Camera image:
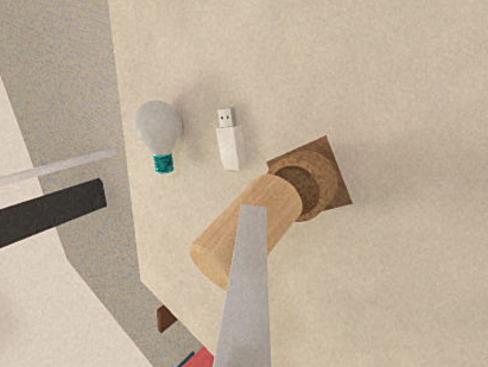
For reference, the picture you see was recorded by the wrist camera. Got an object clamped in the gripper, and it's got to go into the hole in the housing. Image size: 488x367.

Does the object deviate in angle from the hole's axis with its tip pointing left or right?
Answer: right
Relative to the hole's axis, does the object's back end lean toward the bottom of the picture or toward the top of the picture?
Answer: down
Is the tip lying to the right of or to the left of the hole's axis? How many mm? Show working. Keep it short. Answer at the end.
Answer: Tip at (278, 195), hole at (293, 191)
Gap along the axis ≈ 14.3 mm
Pushed straight in, it lands at (290, 186)
Its miss has a component of 3.6 px left
Scale that way ≈ 1.7 px/mm
Offset = 3.6 / 1.7 = 2.1 mm
Answer: 2.1 mm left
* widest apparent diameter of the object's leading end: 49 px
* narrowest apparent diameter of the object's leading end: 30 px
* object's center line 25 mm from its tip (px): (251, 226)
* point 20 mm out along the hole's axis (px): (277, 203)
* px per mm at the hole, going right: 1.7
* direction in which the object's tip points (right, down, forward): [0.62, -0.64, 0.45]
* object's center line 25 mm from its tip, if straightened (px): (254, 212)
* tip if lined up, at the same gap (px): (282, 199)
